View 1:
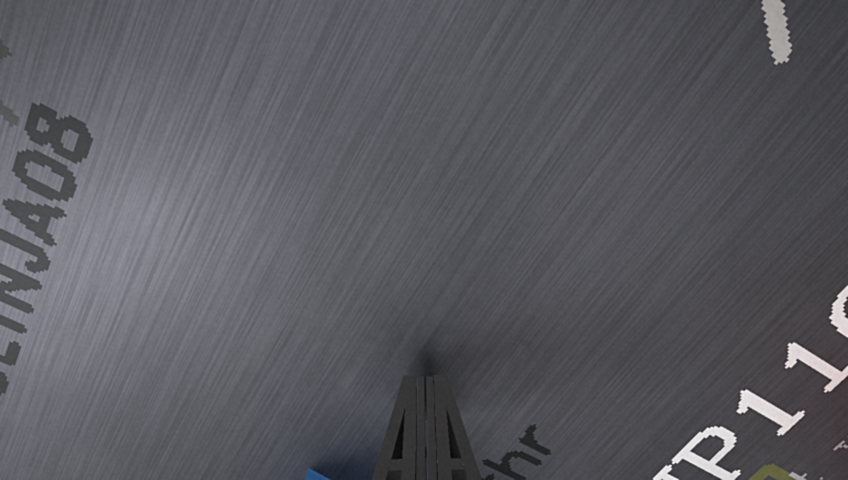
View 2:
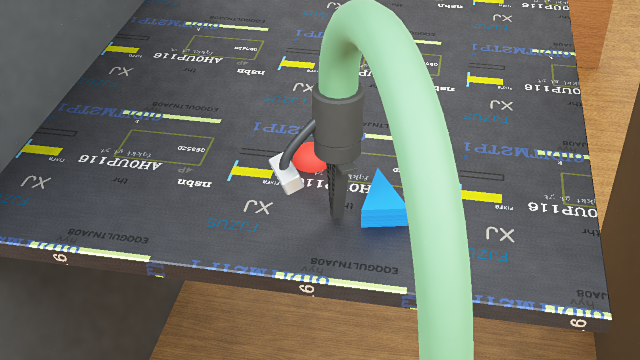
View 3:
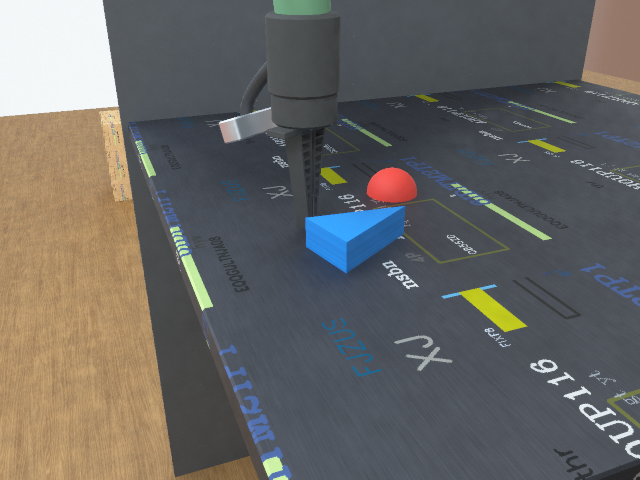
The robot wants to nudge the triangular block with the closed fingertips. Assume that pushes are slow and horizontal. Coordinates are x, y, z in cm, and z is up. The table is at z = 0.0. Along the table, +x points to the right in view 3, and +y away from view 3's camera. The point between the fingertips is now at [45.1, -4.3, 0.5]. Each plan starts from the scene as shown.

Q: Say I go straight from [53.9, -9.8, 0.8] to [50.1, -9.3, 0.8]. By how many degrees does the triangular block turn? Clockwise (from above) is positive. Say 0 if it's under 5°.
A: 0

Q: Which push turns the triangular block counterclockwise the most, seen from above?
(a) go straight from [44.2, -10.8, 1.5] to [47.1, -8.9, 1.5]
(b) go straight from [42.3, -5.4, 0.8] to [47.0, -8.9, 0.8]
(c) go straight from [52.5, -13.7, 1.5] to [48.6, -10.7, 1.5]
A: (b)

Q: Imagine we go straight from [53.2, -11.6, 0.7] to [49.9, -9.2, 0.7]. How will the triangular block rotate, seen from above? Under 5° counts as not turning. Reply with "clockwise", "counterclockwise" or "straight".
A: straight

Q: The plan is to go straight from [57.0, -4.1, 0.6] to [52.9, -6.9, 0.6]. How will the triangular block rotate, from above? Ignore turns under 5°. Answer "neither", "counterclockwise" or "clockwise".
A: neither

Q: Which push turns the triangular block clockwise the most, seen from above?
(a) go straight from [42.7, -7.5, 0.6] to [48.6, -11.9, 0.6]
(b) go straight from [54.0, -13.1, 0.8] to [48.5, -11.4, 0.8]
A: (b)
